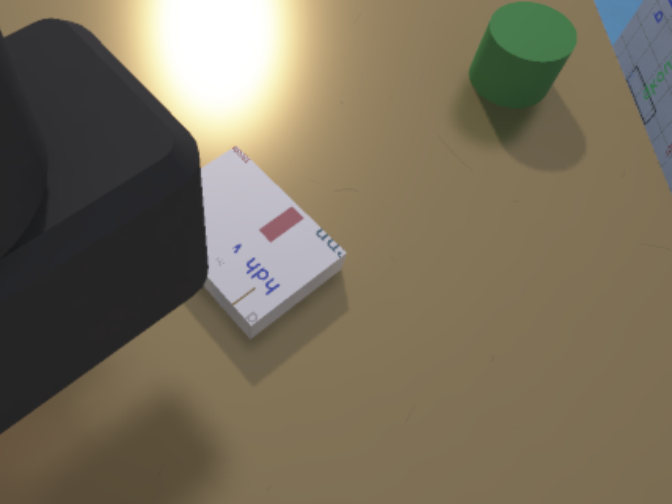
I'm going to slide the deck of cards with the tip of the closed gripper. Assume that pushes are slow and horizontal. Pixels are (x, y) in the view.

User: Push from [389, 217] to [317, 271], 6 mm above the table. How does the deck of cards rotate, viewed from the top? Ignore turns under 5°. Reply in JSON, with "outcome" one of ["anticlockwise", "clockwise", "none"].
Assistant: {"outcome": "clockwise"}

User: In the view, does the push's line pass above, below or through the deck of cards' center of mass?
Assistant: Below it

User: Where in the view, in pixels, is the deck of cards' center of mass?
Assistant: [242, 237]

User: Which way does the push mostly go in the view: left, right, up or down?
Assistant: left
